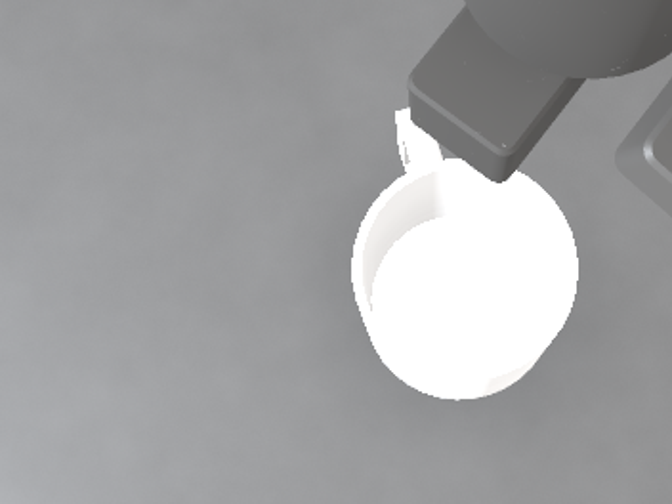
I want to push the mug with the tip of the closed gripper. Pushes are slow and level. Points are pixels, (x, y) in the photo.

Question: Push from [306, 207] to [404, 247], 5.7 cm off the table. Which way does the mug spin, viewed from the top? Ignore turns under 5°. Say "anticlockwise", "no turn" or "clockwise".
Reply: no turn
